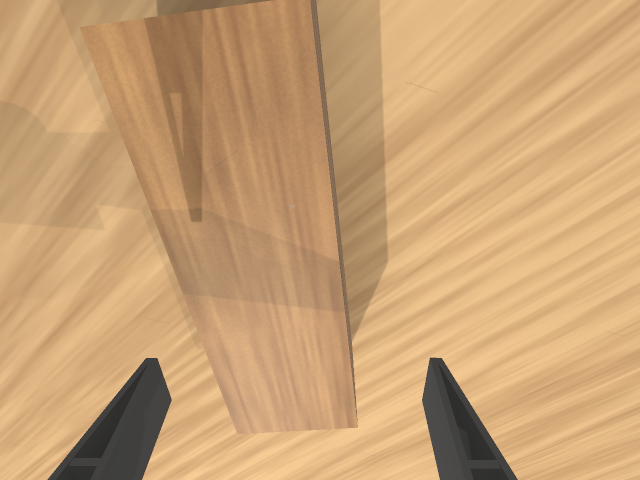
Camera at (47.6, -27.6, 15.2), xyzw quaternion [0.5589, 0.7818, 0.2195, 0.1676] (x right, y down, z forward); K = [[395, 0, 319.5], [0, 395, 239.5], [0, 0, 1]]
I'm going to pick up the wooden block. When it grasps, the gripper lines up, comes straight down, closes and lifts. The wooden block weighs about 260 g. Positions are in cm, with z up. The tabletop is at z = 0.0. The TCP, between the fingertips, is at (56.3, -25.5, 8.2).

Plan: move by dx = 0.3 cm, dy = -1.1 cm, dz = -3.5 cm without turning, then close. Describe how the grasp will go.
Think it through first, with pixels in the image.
Open fingertips: (166, 294) and (370, 293)
Their height above the table: 4.6 cm
Way in: clear.
The fingers overlap it by 0.3 cm from their tips.
Width at the pads: 5.5 cm
Once gripped, the pads press on it about 5° from head-on.
Weight: about 260 g
Center of mass: (270, 248), 0.5 cm horizontally from the middle of where it's gripped
The pads can hold that.
Answer: It's held firmly, and lifts cleanly.

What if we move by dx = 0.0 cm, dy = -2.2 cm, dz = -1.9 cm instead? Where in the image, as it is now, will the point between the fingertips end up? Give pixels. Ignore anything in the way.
(228, 311)

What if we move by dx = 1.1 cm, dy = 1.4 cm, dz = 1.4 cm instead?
(329, 465)

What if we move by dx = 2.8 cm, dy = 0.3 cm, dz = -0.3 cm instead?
(277, 429)

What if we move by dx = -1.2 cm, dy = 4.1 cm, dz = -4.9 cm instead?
(417, 276)

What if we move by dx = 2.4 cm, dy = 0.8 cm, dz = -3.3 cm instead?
(303, 351)

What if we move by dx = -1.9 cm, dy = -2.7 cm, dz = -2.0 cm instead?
(227, 259)

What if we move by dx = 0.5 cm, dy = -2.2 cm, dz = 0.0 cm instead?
(209, 372)

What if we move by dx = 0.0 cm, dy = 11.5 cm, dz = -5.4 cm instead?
(557, 335)
